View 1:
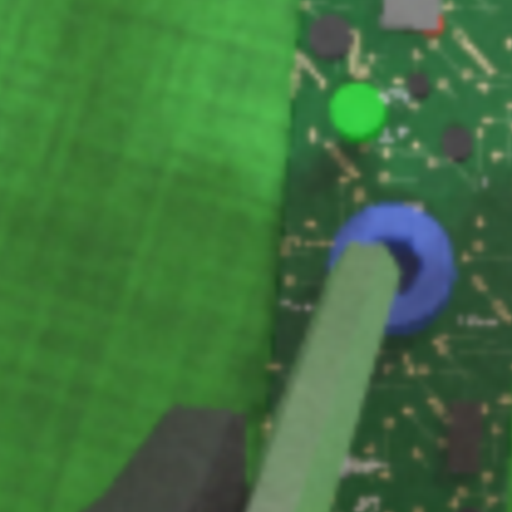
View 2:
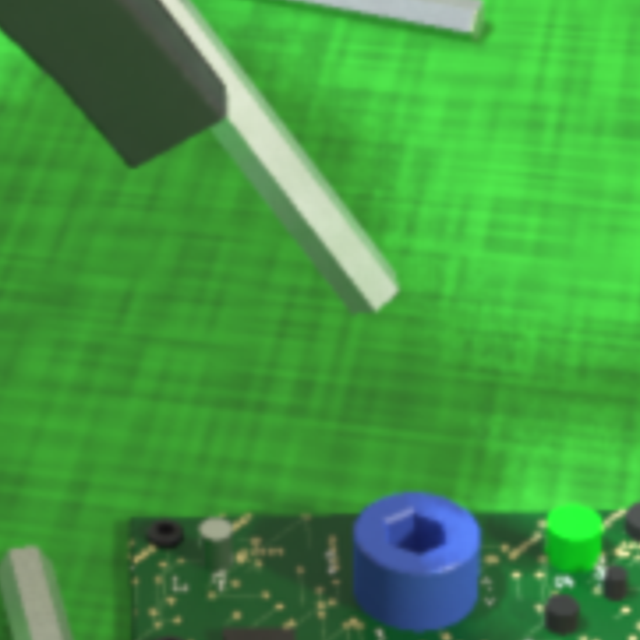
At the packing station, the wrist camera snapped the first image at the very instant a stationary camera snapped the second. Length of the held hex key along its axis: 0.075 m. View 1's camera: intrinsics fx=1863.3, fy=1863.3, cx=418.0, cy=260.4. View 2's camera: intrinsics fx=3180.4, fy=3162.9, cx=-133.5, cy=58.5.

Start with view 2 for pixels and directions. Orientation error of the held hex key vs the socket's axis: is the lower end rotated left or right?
Right

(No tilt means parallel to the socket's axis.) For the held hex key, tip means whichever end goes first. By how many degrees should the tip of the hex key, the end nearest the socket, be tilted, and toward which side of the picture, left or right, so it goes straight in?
32° to the left
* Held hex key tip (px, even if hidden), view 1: [366, 269]
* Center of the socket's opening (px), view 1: [390, 265]
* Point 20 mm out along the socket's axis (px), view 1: [382, 243]
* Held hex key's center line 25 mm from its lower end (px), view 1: [334, 362]
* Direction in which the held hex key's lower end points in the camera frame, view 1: [0.11, -0.40, 0.91]
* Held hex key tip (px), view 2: [375, 296]
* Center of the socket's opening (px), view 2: [416, 531]
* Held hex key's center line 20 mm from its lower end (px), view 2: [297, 193]
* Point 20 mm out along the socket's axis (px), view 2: [420, 422]
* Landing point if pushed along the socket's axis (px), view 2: [370, 531]
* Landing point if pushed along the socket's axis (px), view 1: [386, 310]

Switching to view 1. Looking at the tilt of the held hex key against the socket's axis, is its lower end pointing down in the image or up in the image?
Up

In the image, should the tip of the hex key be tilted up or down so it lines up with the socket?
down
